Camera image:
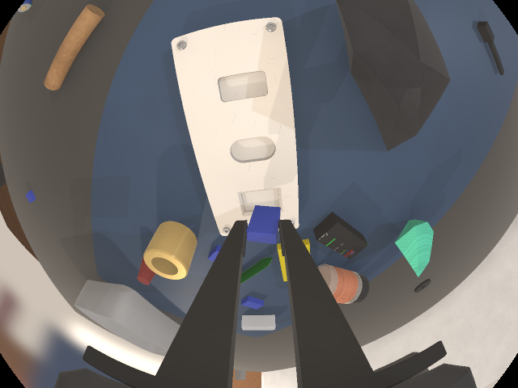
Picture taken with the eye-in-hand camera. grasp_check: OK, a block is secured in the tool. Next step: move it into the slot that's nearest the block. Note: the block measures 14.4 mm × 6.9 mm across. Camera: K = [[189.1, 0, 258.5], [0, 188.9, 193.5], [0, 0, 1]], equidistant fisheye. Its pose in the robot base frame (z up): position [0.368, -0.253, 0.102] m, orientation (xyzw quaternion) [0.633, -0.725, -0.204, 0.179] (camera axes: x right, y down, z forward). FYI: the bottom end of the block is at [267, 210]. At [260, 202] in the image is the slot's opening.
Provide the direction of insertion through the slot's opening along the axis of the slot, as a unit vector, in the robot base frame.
[0.00, 0.00, -1.00]
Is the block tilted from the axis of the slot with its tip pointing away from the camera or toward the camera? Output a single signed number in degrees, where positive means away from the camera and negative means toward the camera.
-1
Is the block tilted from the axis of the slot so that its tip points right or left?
right
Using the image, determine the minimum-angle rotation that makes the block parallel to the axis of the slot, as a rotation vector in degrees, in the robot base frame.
[11, 0, 0]
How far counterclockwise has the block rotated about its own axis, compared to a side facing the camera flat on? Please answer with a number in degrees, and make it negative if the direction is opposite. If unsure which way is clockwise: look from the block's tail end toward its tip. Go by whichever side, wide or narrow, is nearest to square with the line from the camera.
11
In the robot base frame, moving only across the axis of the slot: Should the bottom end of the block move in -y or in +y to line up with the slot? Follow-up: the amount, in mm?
+y, 3.8 mm
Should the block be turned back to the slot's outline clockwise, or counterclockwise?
counterclockwise
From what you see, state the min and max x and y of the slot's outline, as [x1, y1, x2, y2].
[240, 190, 280, 214]
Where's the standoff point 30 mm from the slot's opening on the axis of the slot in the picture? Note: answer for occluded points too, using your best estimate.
[261, 238]
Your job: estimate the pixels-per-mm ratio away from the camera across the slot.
1.4
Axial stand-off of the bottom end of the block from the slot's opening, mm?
7.7 mm
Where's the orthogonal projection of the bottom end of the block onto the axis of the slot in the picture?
[261, 210]
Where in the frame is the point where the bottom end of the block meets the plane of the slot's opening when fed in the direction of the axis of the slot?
[267, 203]
